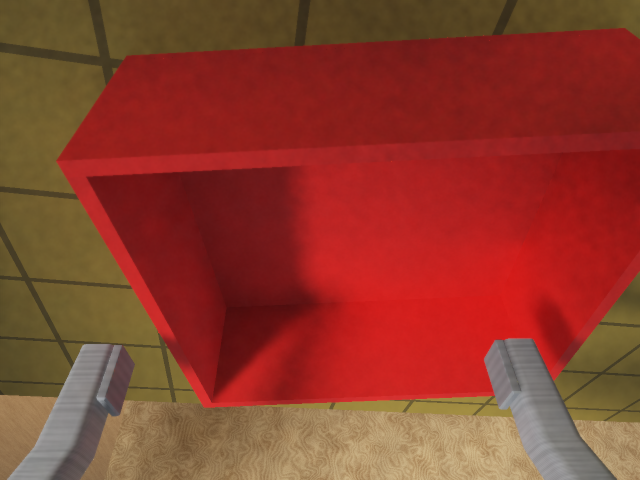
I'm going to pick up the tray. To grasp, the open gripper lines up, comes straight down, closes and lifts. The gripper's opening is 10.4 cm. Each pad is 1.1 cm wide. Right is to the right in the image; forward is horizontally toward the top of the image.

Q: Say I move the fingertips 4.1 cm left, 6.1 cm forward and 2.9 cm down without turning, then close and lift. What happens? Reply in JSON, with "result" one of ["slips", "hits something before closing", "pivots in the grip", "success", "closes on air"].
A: {"result": "hits something before closing"}
